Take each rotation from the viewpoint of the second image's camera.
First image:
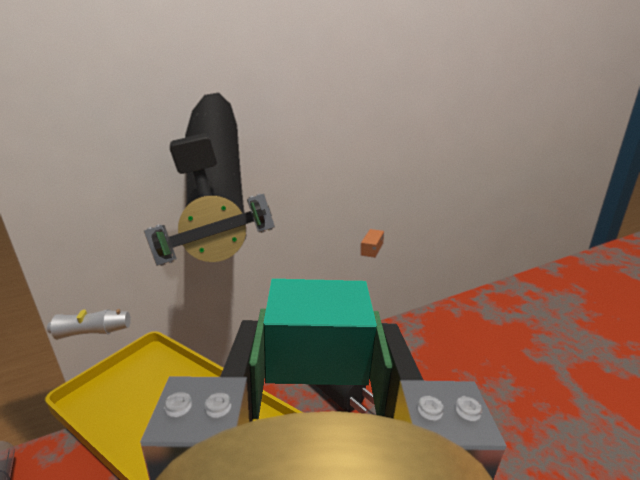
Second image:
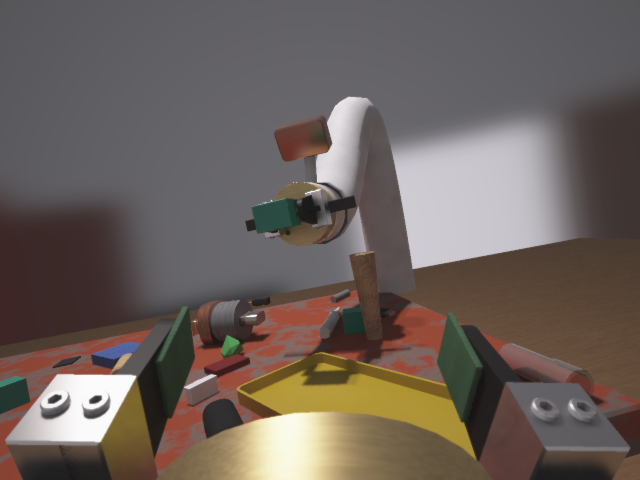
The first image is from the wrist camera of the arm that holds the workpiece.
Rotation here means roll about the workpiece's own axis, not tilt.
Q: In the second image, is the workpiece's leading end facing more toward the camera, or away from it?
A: toward
